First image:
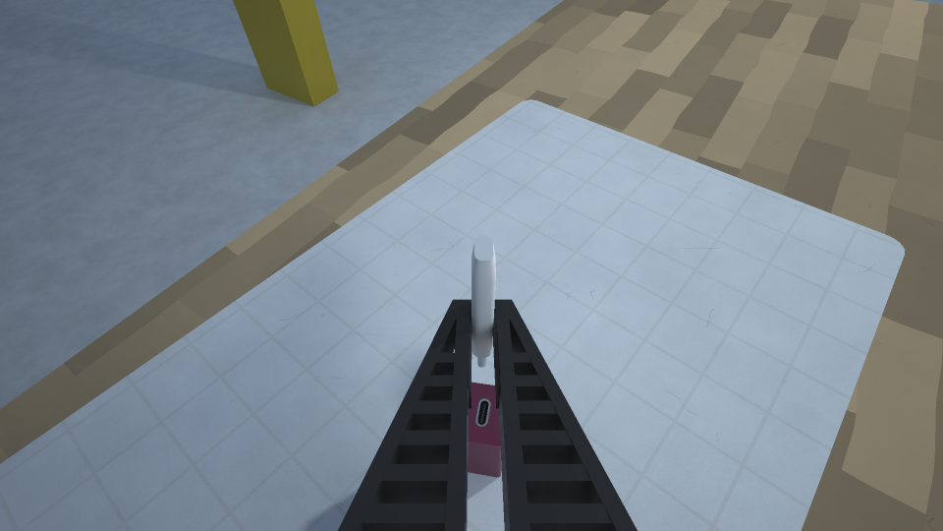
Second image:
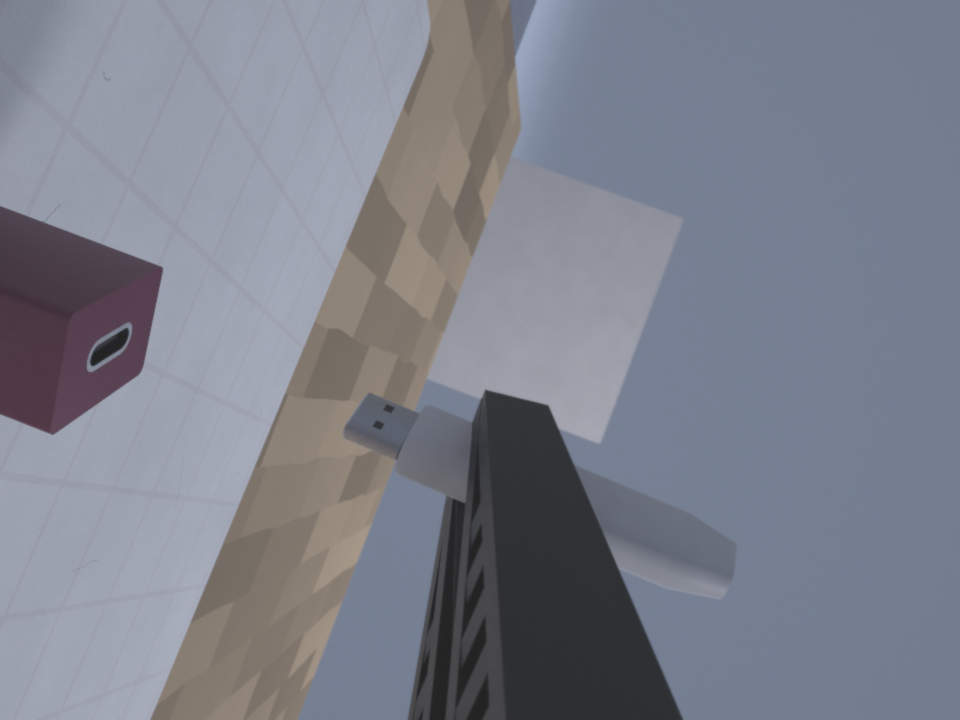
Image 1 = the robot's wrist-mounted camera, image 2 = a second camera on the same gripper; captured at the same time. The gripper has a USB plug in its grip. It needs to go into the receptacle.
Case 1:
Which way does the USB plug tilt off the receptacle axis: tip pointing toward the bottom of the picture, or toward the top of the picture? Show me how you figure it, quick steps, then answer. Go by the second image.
Tip at (354, 414)
30 mm back along its center line: (594, 514)
If it were straight, that would be at (598, 506)
The difference has a component of 8.4 px toward the bottom of the picture
At about 8.79 px/mm, that's 8.4 / 8.79 = 1.0 mm
Its tail end leans asin(1.0 / 30) = 2° that way, so its tip points toward the top of the picture
So: Up
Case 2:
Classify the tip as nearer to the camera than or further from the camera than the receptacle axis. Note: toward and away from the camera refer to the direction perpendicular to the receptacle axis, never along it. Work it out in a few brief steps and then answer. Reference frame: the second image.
The second image: tip at (354, 414), receptacle at (109, 346)
The first image: tip at (481, 355), receptacle at (483, 412)
Let g be the gap along the axis, d the offset away from the second image's camera, and s the offset downward in the second image
s ≈ -2.8 mm
In the second image it looks 27.9 mm out along the axis: 0.93 g + 0.38 d = 27.9
In the first image it looks 0.5 mm across the axis (right is positive): 0.65 d + 0.76 s = 0.5
Solving: g = 28.3 mm, d = 4.0 mm
So: Further
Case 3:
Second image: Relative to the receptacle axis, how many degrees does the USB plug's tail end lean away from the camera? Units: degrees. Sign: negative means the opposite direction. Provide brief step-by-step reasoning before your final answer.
If it were straight, the USB plug would be seen about 80° from end-on
It's seen about 81° from end-on
Its tail end leans 81 - 80 = 1° further from the camera, so its tip points nearer to the camera
So: +1
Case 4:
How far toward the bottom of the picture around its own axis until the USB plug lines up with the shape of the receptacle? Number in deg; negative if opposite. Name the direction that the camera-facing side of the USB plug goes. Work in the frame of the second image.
-10
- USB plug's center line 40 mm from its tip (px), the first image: (483, 266)
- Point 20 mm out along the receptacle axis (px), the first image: (481, 384)
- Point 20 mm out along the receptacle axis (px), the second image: (270, 408)
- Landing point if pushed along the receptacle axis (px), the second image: (131, 328)
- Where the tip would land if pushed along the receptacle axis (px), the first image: (483, 398)
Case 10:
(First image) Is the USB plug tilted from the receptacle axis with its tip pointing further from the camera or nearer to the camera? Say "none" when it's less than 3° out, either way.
none
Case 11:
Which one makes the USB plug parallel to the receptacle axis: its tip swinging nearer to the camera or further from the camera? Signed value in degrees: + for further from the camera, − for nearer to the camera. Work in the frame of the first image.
0
